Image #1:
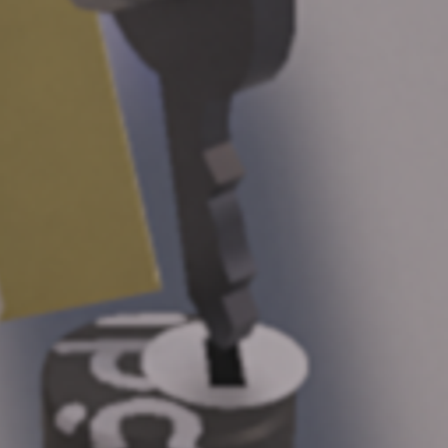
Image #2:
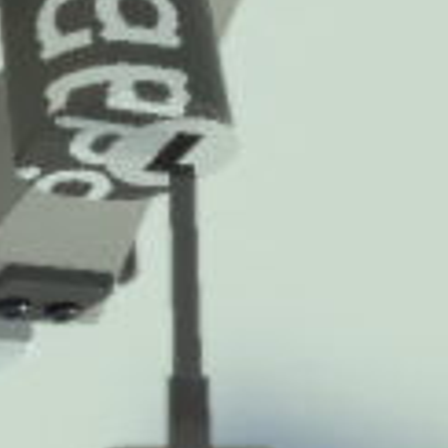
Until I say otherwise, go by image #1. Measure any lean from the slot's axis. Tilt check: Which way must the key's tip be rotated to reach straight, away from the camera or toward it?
The tip must be rotated 3° toward the camera.

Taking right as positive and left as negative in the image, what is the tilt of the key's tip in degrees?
7°

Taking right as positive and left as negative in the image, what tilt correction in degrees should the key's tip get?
-7°

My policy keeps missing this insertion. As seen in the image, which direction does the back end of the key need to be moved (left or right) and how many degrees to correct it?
Right, 7 degrees

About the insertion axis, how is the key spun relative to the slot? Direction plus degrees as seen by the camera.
CCW 29°
